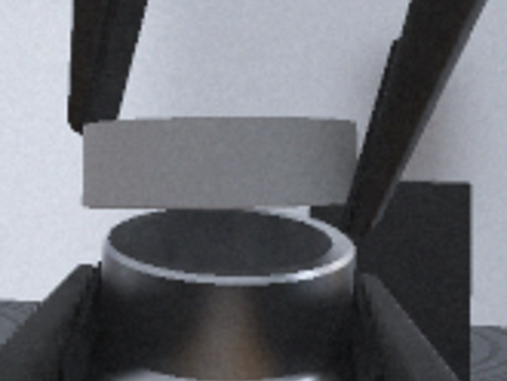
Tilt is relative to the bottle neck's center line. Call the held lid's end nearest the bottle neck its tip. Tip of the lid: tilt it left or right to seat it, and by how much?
Left by 3°

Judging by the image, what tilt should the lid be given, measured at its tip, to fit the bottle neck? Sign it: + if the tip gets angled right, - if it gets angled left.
-3°

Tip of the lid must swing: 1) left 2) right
1

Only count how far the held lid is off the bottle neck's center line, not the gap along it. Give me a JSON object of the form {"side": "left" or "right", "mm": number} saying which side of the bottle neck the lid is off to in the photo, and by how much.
{"side": "left", "mm": 2}

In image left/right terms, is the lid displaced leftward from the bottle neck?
Yes

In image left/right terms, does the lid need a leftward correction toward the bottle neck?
No

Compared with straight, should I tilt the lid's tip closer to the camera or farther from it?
Farther from the camera.

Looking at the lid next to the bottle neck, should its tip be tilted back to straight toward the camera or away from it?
Its tip should be tilted back away from the camera.
